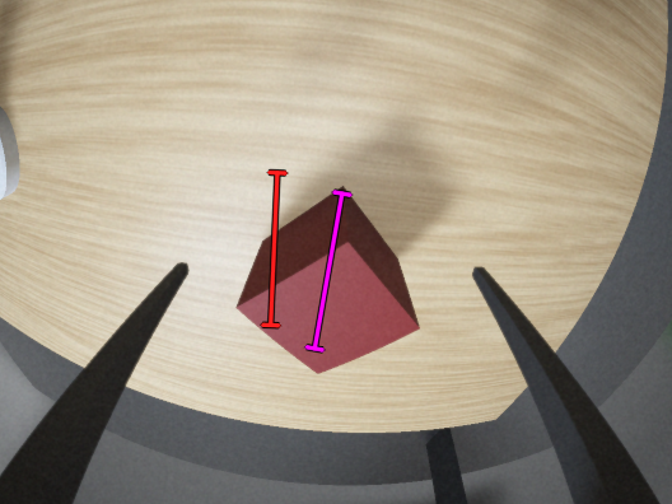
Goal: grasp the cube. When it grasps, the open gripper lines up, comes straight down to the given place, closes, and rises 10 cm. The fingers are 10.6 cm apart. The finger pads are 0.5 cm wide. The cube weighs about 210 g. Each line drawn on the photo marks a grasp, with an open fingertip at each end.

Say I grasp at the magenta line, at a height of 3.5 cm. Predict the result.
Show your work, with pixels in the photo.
Open fingertips: [314, 348] and [342, 193]
Way in: clear.
The fingers overlap it by 2.7 cm from their tips.
Width at the pads: 8.6 cm
Once gripped, the pads press on it head-on.
Weight: about 210 g
Center of mass: [330, 281], 0.3 cm horizontally from the middle of where it's gripped
The pads can hold that.
Answer: It's held firmly, and lifts cleanly.
